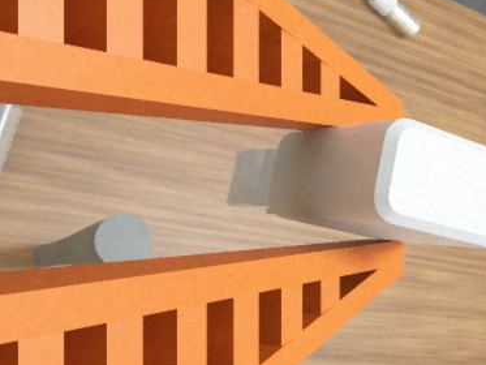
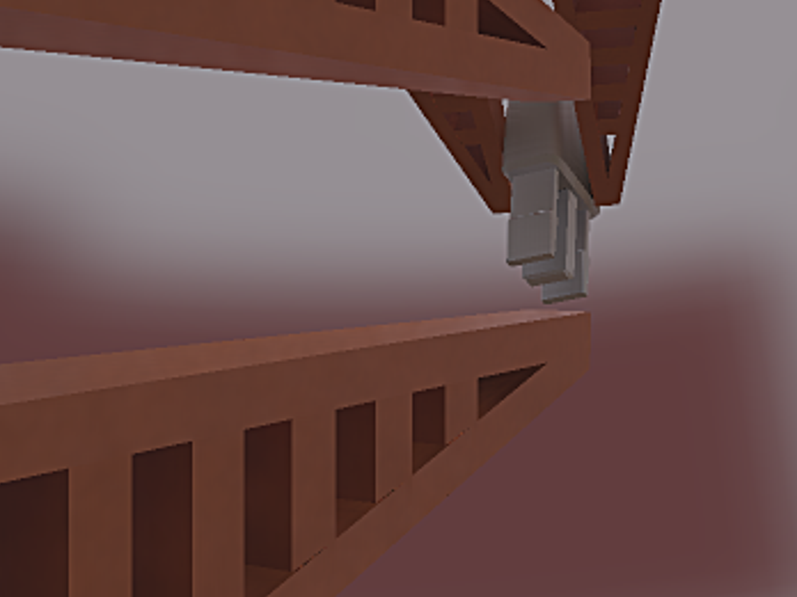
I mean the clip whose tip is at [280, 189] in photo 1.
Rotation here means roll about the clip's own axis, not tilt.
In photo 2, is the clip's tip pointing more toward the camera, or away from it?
Toward

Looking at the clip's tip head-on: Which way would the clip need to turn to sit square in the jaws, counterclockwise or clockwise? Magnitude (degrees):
Clockwise, 13°

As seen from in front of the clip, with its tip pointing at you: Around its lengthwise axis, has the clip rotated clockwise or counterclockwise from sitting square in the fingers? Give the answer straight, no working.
Counterclockwise

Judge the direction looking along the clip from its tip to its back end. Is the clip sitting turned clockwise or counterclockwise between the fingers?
Counterclockwise

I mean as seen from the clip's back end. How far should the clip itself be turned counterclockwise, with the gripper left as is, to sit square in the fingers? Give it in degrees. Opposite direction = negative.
+13
